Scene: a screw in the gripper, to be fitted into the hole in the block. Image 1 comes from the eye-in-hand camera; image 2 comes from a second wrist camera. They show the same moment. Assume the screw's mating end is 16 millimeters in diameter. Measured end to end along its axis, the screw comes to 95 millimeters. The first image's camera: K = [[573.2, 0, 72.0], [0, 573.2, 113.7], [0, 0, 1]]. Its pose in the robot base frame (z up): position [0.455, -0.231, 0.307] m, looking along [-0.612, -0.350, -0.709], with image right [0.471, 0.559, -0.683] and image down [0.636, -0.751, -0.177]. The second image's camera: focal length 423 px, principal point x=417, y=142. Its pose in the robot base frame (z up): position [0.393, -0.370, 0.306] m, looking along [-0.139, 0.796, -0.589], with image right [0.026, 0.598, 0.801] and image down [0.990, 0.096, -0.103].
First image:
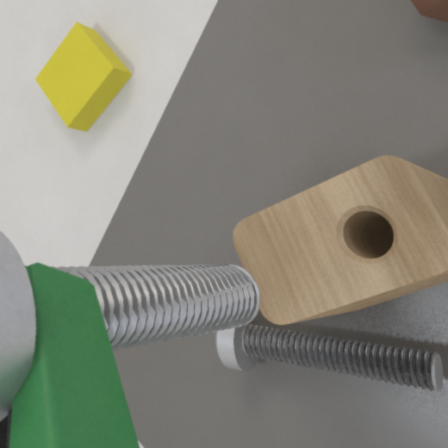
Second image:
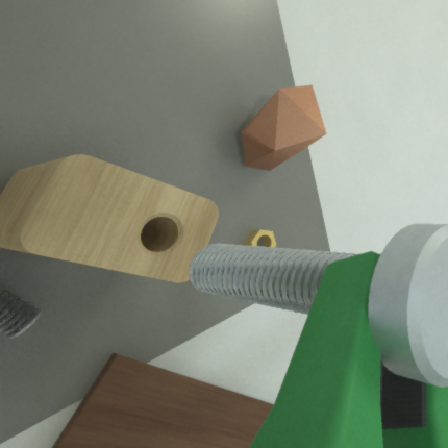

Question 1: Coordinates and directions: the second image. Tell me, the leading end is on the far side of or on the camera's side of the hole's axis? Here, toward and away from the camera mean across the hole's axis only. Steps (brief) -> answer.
The second image: leading end at x=212, y=267, hole at x=161, y=234
The first image: leading end at x=233, y=295, hole at x=366, y=234
Let g be the gap along the axis, d the offset away from the second image's camera, and s the offset downward in the second image
s ≈ 10.8 mm
In the second image it looks 16.2 mm out along the axis: 0.39 g + 0.92 d - 0.05 s = 16.2
In the first image it looks 30.6 mm out along the axis: 0.28 g - 0.78 d - 0.56 s = 30.6
Solving: g = 83.3 mm, d = -17.1 mm
=> Camera's side
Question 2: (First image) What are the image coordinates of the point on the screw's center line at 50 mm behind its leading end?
x=110, y=307
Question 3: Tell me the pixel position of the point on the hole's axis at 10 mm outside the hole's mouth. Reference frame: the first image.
x=356, y=233
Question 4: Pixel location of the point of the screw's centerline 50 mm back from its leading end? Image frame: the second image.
x=310, y=281
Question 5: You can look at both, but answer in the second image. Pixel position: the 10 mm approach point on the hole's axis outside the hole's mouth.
x=171, y=234
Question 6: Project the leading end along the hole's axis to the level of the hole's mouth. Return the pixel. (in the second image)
x=116, y=254
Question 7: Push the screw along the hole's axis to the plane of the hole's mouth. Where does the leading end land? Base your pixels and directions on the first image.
x=344, y=284
